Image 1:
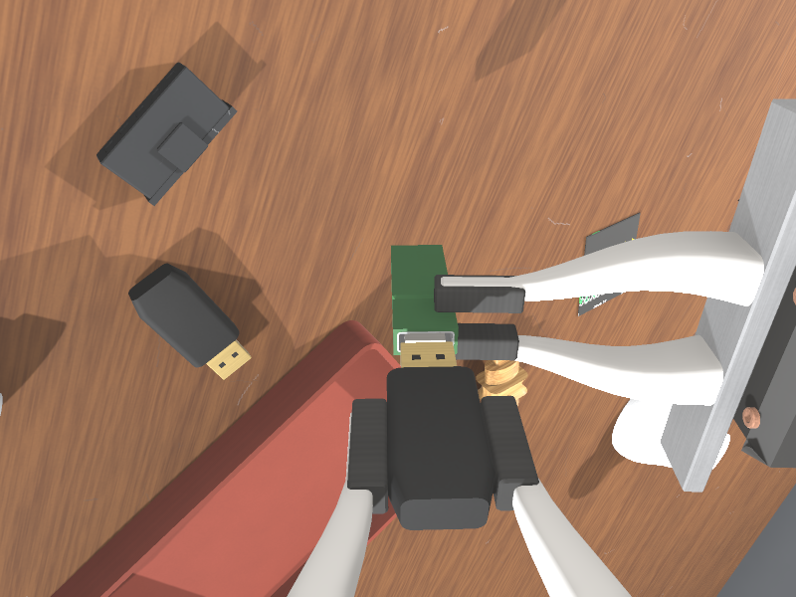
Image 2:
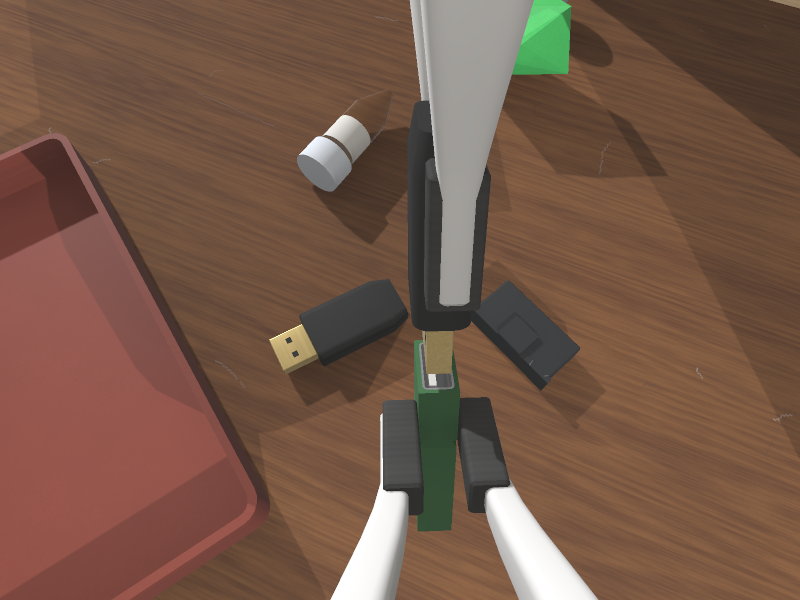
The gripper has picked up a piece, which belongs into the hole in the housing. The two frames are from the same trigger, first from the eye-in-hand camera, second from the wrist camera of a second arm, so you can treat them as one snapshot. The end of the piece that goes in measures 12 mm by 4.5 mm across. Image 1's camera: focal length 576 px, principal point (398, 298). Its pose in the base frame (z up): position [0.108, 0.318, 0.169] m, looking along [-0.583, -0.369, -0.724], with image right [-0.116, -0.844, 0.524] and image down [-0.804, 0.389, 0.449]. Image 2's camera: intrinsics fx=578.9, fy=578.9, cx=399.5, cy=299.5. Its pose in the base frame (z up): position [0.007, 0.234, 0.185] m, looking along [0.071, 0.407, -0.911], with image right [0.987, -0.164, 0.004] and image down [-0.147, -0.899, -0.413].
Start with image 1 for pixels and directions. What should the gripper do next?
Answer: It's lined up and straight, so guide it straight in.
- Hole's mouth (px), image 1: (425, 341)
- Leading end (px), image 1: (426, 349)
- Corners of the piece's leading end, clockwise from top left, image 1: (400, 342), (452, 341), (452, 356), (400, 357)
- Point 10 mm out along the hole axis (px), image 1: (428, 368)
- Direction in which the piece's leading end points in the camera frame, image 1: [-0.02, -0.53, 0.85]
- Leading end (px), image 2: (436, 352)
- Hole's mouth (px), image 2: (435, 364)
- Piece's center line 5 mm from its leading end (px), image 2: (436, 332)
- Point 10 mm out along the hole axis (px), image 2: (437, 323)
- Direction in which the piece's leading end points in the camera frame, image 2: [0.01, 0.81, 0.58]
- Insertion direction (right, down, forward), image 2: [0.01, 0.81, 0.58]
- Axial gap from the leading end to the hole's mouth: 3.0 mm
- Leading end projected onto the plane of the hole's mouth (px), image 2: (435, 364)
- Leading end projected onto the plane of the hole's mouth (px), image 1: (425, 341)
